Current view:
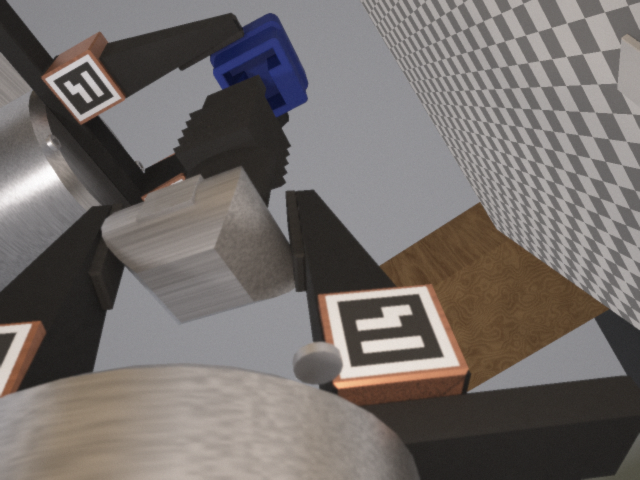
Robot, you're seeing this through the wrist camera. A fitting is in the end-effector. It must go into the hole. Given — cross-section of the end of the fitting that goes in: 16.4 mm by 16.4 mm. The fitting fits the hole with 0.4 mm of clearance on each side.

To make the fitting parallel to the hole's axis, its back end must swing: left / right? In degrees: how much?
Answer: Right, 8°
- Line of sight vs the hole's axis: 20°
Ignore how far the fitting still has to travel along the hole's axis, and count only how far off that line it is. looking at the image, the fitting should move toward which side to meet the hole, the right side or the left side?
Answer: the right side
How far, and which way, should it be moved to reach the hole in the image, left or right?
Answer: 4.6 mm right
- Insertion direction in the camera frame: [-0.12, -0.59, 0.80]
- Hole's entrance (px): [261, 86]
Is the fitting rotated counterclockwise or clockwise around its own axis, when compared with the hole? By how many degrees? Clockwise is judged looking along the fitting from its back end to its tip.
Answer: Clockwise, 2°
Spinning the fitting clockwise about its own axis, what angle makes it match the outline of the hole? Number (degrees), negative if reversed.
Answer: -2
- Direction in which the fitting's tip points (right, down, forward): [0.02, -0.65, 0.76]
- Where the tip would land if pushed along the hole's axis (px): [246, 89]
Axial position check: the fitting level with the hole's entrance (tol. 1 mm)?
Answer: No
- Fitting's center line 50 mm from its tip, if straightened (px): [249, 201]
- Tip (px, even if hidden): [247, 109]
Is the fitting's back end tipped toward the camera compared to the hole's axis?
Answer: No
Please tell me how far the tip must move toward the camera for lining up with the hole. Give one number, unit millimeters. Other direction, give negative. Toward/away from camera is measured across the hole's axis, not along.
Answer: +0.9
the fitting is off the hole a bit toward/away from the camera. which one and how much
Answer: away, 0.9 mm
